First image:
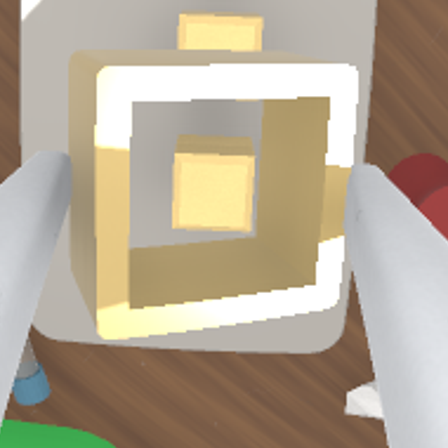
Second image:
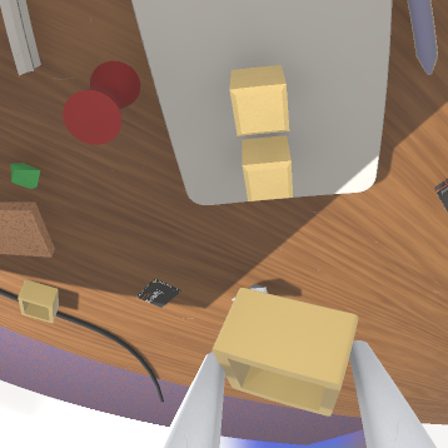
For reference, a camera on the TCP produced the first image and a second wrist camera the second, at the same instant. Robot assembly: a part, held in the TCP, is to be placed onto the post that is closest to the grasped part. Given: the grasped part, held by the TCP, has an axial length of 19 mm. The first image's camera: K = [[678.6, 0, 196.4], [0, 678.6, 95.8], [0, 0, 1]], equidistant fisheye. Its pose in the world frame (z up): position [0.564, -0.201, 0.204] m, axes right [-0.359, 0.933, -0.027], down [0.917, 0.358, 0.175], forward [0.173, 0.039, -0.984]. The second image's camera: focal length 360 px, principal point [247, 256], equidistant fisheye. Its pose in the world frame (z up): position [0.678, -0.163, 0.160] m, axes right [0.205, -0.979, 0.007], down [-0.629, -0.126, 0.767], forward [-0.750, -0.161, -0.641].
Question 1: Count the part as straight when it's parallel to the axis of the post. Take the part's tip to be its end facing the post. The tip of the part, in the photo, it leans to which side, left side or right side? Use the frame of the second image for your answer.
right
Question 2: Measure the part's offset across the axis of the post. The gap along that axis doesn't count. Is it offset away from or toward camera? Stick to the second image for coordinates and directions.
Toward
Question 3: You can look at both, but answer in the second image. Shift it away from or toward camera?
Away
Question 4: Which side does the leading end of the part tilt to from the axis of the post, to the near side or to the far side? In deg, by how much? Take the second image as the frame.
near side, 1.2°
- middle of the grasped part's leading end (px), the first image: [181, 163]
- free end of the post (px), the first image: [219, 58]
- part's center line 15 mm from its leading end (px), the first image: [219, 193]
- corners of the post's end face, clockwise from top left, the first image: [186, 23], [254, 26], [251, 93], [183, 90]
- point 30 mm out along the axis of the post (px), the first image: [220, 76]
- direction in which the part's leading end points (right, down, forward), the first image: [-0.34, -0.16, 0.93]
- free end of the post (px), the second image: [268, 184]
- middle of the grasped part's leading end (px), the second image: [298, 328]
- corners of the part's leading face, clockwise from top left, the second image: [238, 285], [359, 314], [345, 362], [252, 338]
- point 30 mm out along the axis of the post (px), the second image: [272, 234]
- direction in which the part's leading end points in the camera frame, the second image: [0.35, -0.76, 0.55]
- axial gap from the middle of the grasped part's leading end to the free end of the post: 7.4 cm
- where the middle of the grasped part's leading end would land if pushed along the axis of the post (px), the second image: [280, 172]
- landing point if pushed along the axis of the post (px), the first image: [195, 82]
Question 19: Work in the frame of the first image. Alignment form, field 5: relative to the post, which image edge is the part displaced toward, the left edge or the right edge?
Left edge
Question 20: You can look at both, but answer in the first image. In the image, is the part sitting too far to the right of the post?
No
